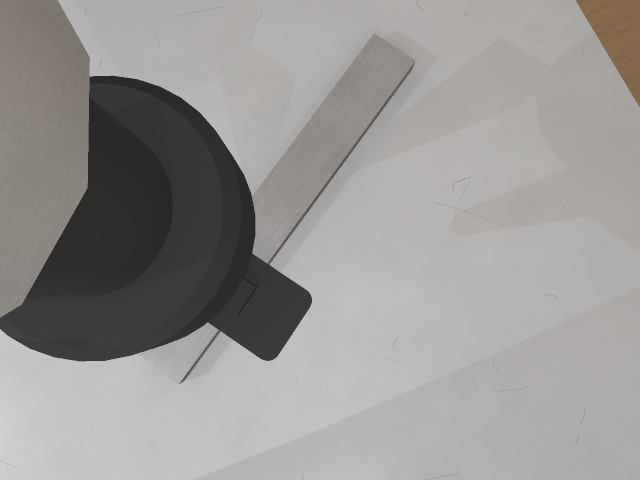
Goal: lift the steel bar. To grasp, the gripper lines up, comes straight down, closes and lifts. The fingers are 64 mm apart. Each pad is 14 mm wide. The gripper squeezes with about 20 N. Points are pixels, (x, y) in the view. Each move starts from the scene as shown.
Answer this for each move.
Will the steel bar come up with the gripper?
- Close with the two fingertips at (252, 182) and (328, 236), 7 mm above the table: Yes
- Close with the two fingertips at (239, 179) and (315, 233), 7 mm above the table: Yes
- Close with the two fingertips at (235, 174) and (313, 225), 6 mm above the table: Yes
